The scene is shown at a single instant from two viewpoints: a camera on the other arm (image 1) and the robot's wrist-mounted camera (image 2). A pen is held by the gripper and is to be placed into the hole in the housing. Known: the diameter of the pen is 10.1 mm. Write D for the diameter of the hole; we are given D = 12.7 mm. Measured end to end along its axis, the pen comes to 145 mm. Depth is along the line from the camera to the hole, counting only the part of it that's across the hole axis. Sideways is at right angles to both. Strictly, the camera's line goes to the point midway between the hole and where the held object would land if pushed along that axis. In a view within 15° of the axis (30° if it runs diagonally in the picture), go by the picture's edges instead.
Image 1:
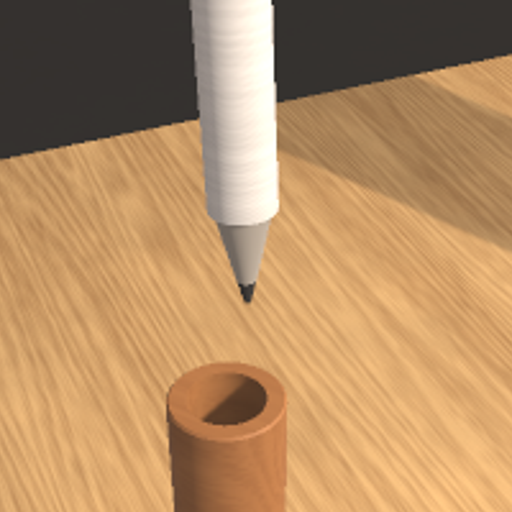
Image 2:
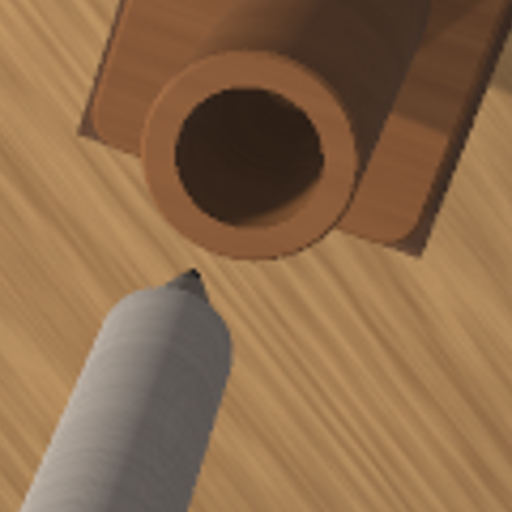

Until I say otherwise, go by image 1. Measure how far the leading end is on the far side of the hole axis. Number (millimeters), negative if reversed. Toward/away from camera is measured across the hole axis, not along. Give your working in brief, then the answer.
Image 1: leading end at (247, 302), hole at (226, 398)
Image 2: leading end at (193, 275), hole at (248, 158)
Let g be the gap along the axis, d the offset away from image 1's camera, and s the offset to the right in image 1
s ≈ 3.6 mm
In image 1 it looks 14.3 mm out along the axis: 0.76 g + 0.65 d - 0.01 s = 14.3
In image 2 it looks 1.0 mm across the axis (right is positive): 0.7 d - 0.72 s = 1.0
Solving: g = 14.5 mm, d = 5.1 mm
Final answer: 5.1
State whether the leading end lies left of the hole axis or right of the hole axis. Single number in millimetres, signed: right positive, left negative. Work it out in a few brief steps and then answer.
Leading end at (247, 302), hole at (226, 398)
Gap along the axis ≈ 14.4 mm
Pushed straight in, it lands at (248, 376)
Its miss has a component of 22.9 px right
Scale that way ≈ 6.41 px/mm
Offset = 22.9 / 6.41 = 3.6 mm
Final answer: 3.6
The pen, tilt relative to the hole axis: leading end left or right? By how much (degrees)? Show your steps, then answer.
Leading end at (247, 302)
30 mm back along its center line: (237, 109)
If it were straight, that would be at (245, 115)
The difference has a component of 7.7 px left
At about 7.58 px/mm, that's 7.7 / 7.58 = 1.0 mm
Its tail end leans asin(1.0 / 30) = 2° that way, so its leading end points right
Final answer: right, 2°
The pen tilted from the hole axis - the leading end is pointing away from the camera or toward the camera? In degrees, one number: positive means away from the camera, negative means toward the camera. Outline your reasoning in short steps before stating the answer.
Leading end at (247, 302)
30 mm back along its center line: (237, 109)
If it were straight, that would be at (245, 115)
The difference has a component of 5.9 px away from the camera
At about 3.51 px/mm, that's 5.9 / 3.51 = 1.7 mm
Its tail end leans asin(1.7 / 30) = 3° that way, so its leading end points toward the camera
Final answer: -3
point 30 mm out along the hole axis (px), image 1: (221, 231)
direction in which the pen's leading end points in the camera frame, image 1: [0.04, 0.78, 0.63]
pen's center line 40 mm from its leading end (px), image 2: (112, 492)
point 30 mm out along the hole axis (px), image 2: (183, 268)
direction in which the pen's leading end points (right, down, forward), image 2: [0.29, -0.34, 0.90]
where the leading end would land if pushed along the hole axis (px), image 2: (223, 222)
